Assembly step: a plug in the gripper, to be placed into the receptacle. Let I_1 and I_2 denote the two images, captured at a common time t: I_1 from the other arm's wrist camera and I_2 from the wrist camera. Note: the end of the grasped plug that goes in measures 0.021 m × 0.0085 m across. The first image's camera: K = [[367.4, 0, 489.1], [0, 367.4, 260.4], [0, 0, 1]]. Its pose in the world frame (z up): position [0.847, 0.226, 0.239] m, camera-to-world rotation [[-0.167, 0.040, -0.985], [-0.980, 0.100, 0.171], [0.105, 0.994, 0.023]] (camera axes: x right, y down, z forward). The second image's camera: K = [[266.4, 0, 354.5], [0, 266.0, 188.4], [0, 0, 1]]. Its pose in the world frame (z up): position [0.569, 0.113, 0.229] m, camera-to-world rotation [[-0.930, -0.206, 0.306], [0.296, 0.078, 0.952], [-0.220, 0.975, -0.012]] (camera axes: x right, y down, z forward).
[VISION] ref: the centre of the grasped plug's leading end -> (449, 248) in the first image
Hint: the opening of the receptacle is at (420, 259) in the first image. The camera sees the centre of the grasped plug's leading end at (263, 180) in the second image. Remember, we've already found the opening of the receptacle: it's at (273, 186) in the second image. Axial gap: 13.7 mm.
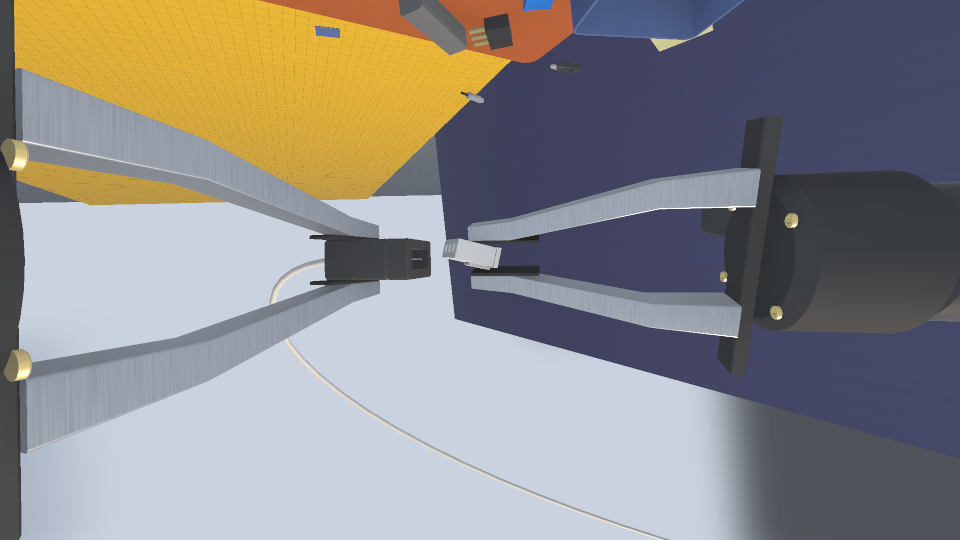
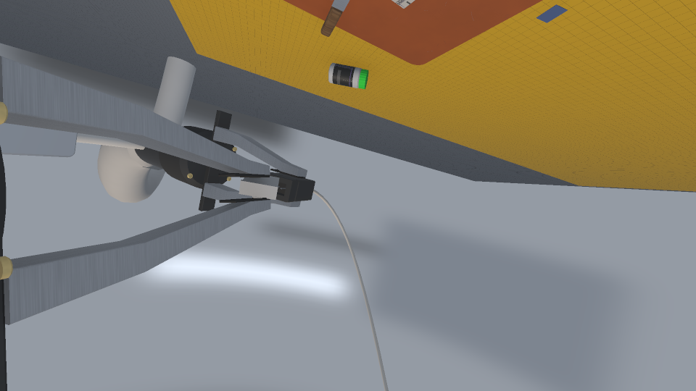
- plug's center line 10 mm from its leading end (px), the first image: (470, 253)
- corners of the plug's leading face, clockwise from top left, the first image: (445, 239), (458, 238), (454, 257), (441, 257)
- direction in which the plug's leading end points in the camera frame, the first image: [-0.90, -0.21, -0.37]
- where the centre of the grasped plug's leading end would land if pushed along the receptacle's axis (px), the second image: (275, 180)
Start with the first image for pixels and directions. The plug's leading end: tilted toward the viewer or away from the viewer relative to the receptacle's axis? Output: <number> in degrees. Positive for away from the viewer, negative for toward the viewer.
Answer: -32
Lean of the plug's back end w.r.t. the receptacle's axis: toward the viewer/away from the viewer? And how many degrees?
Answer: away, 32°
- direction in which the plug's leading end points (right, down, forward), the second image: [-0.17, -0.35, 0.92]
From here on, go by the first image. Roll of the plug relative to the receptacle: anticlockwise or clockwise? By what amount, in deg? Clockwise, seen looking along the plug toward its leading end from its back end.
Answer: clockwise, 2°
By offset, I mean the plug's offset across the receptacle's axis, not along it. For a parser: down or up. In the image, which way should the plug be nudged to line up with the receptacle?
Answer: down
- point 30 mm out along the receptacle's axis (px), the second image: (244, 186)
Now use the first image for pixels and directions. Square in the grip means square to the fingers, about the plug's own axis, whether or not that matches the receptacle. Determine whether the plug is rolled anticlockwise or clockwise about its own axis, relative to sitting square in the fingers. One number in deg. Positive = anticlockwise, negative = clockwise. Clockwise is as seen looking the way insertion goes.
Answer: -12
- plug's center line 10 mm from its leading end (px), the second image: (261, 185)
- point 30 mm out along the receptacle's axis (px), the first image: (485, 258)
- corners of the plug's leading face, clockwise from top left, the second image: (248, 171), (279, 177), (277, 188), (246, 183)
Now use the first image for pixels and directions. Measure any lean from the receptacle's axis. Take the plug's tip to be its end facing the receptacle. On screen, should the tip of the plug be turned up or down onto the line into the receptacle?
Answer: down
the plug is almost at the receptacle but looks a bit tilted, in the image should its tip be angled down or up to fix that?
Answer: its tip should be angled down.
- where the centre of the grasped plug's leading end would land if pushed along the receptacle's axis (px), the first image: (420, 248)
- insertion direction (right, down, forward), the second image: [0.31, -0.01, 0.95]
